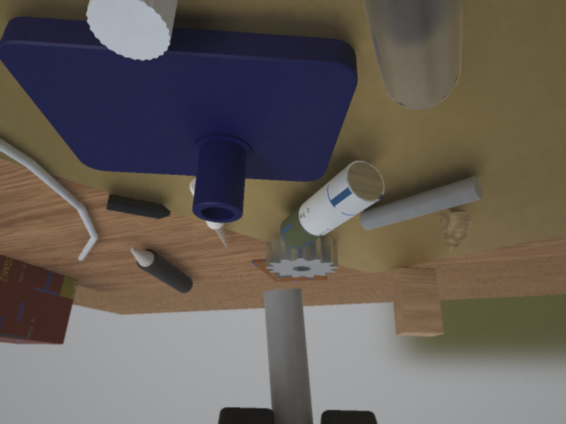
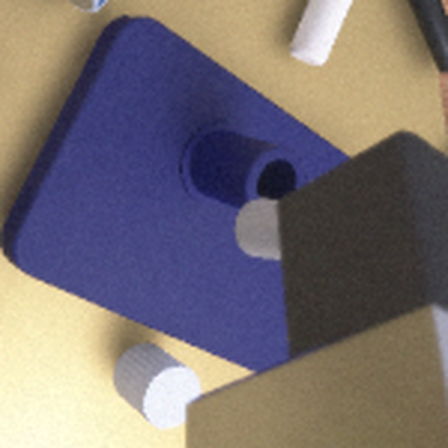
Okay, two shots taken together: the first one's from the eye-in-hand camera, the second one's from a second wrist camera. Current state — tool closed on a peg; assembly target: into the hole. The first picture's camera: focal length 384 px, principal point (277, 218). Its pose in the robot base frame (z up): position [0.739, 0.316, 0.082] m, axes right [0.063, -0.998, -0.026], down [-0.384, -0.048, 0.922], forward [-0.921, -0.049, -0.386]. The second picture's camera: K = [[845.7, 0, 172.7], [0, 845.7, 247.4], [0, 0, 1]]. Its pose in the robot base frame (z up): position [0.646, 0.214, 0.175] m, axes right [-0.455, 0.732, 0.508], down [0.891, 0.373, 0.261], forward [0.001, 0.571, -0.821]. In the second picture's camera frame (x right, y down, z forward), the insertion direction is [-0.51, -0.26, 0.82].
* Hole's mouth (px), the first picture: (217, 213)
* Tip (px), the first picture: (282, 290)
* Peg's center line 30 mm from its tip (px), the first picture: (292, 411)
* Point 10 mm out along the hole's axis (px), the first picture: (214, 243)
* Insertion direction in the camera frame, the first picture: [0.03, -0.92, 0.39]
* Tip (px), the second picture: (259, 228)
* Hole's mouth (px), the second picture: (277, 183)
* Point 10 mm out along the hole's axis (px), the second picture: (306, 193)
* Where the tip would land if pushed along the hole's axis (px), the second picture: (181, 196)
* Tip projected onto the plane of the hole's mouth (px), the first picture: (284, 200)
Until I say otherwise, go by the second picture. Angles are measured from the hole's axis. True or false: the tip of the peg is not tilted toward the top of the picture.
True
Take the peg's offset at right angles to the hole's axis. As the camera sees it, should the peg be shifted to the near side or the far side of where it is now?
the far side
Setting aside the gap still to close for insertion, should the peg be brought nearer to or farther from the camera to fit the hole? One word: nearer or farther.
farther
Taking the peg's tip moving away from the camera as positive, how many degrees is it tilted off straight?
5.0°
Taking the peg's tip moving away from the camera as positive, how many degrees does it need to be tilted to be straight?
-5.0°
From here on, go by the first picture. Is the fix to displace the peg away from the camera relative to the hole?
Yes
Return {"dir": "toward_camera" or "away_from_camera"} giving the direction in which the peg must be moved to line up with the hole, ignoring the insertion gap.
{"dir": "away_from_camera"}
